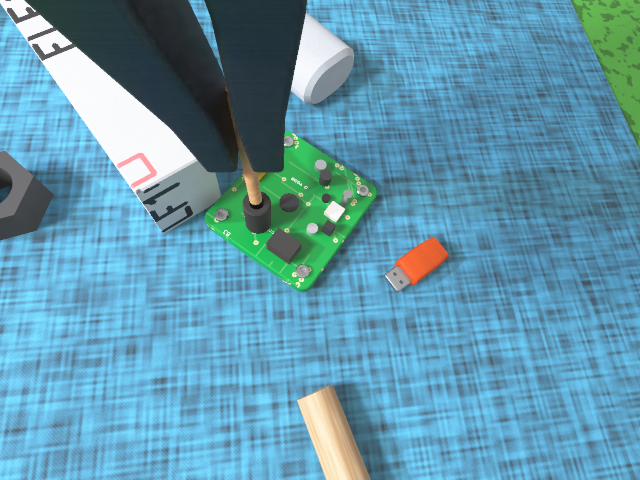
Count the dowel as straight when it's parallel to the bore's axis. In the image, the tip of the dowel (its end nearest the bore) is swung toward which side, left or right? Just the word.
right
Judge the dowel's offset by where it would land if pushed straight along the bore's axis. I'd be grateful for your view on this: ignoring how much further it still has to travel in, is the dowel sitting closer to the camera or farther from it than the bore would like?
farther
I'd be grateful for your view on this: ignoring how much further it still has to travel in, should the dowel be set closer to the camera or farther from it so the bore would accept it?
closer
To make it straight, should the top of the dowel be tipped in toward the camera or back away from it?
It should be tipped 15 degrees in toward the camera.
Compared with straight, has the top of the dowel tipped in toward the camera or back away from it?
It has tipped 15 degrees back away from the camera.
